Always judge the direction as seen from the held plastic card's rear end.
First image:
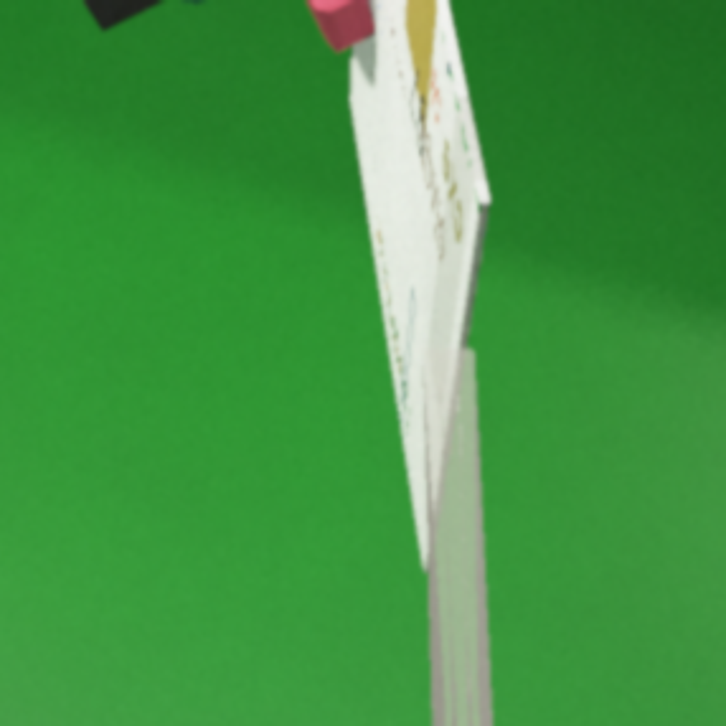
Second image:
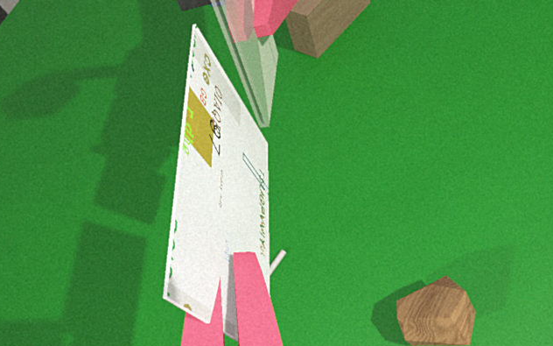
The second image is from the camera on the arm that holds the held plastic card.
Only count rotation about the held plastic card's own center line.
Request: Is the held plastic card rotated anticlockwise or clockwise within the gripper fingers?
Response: anticlockwise
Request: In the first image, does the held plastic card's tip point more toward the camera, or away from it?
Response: toward
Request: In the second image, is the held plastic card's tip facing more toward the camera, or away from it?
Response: away
